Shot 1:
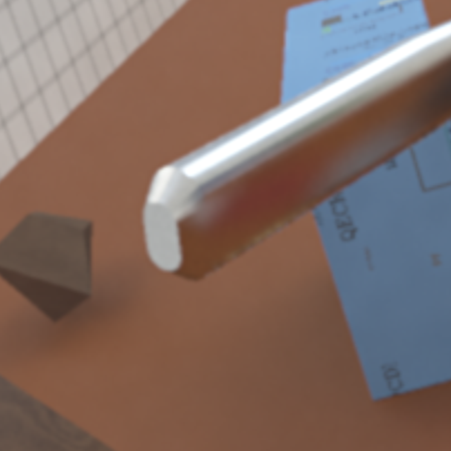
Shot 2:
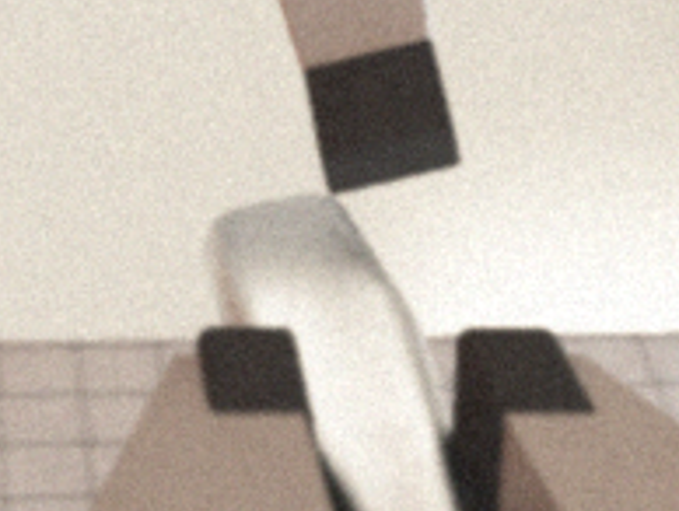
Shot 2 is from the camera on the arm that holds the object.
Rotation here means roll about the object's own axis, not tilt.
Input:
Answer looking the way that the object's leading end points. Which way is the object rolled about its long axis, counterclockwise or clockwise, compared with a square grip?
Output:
Counterclockwise
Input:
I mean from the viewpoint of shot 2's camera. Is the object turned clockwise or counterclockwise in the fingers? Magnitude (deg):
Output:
12° counterclockwise
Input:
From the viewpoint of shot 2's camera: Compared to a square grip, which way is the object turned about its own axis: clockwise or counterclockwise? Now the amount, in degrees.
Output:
12° counterclockwise
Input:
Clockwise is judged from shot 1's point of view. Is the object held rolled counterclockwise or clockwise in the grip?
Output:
Clockwise
